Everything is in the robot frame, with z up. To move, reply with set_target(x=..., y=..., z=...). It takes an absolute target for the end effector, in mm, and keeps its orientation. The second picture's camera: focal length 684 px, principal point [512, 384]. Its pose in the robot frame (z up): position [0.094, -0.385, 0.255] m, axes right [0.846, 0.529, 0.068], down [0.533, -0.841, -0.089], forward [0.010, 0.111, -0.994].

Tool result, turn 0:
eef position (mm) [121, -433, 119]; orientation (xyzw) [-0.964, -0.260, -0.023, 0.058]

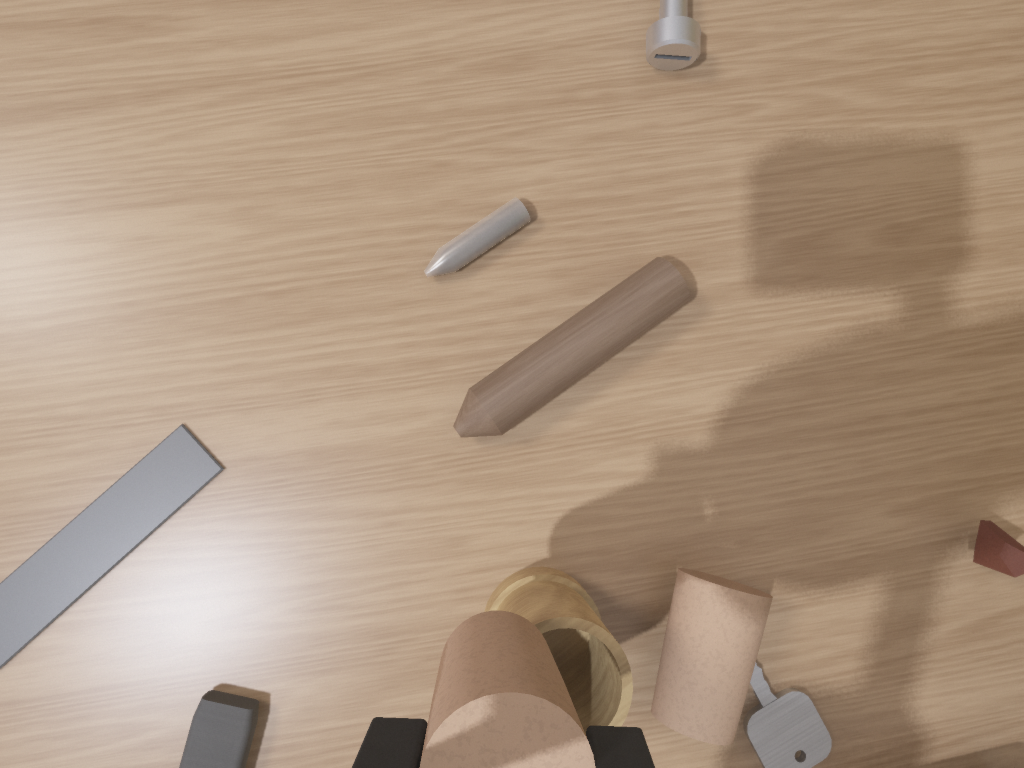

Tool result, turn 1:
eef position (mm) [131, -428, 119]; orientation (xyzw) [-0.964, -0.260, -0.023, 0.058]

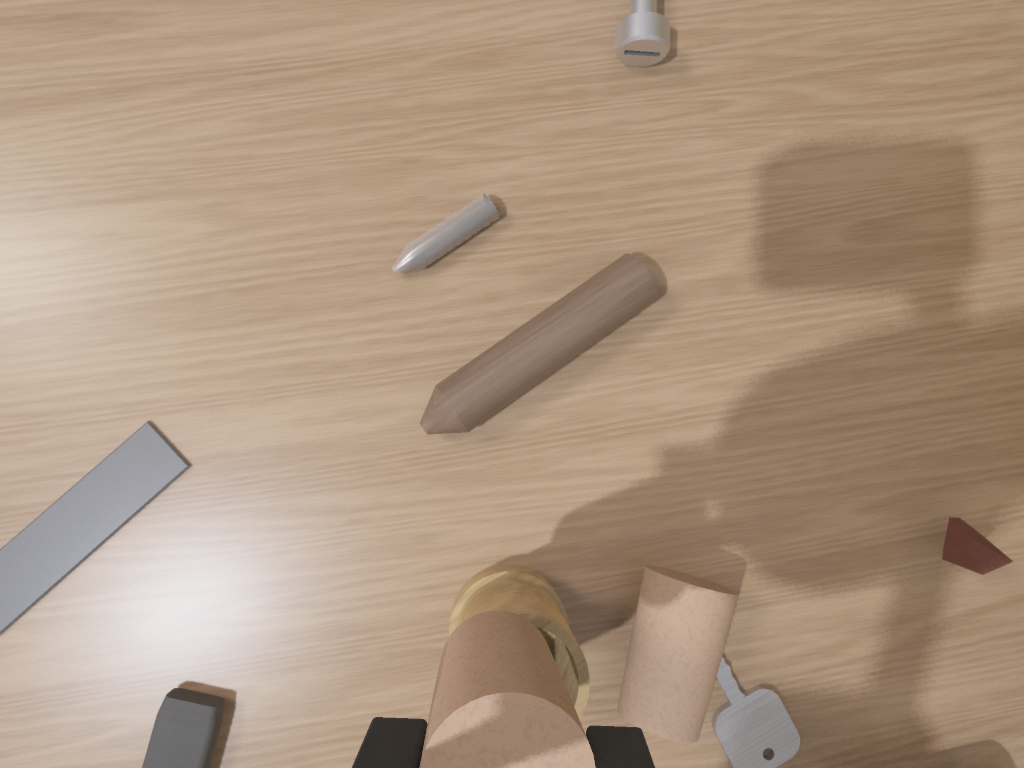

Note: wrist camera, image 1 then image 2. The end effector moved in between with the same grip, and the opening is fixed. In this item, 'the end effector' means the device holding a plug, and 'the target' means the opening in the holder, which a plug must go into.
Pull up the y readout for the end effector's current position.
-428
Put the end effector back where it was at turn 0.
set_target(x=121, y=-433, z=119)
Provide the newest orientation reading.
[-0.964, -0.260, -0.023, 0.058]
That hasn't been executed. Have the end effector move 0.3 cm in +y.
set_target(x=131, y=-425, z=119)
